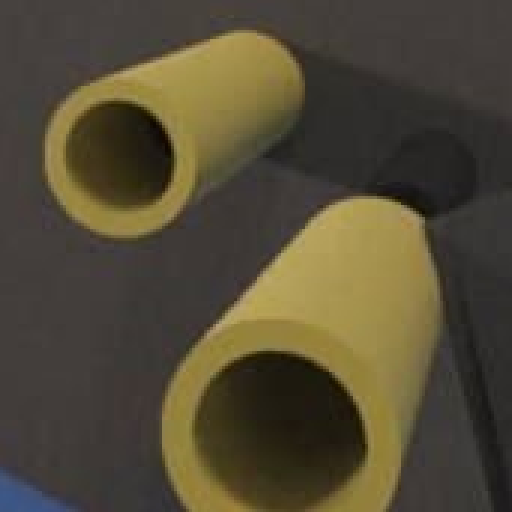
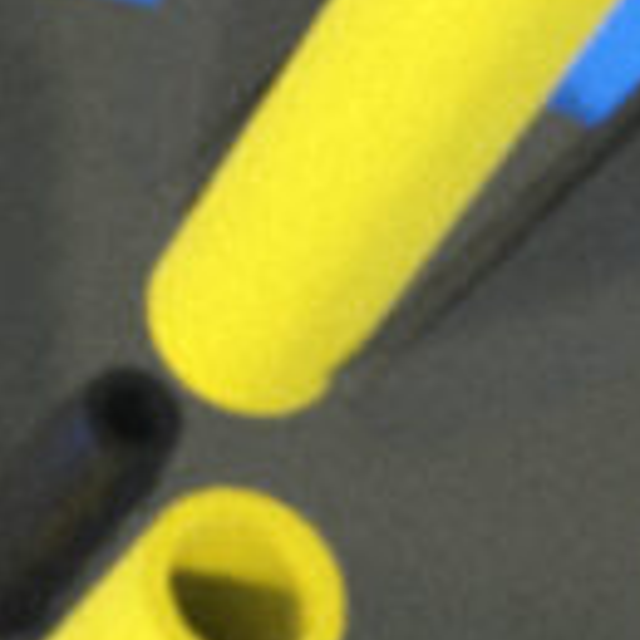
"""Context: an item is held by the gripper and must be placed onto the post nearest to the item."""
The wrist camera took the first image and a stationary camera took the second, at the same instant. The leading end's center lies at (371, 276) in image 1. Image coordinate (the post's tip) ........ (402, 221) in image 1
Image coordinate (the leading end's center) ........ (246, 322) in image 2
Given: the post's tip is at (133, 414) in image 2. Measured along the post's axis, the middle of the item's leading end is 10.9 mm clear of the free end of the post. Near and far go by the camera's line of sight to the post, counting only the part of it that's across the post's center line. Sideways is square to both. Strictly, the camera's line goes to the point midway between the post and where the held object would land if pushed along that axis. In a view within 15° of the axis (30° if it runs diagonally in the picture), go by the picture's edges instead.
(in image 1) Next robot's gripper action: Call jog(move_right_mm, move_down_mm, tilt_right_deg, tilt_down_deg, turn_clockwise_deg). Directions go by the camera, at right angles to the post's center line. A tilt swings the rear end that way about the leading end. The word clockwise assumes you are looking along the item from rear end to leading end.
jog(0.5, -1.4, -2, 3, 0)
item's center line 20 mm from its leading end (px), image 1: (330, 348)
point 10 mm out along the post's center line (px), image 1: (381, 252)
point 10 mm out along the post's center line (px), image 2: (210, 324)
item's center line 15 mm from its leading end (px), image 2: (359, 161)
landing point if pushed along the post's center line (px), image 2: (161, 420)
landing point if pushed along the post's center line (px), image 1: (394, 240)
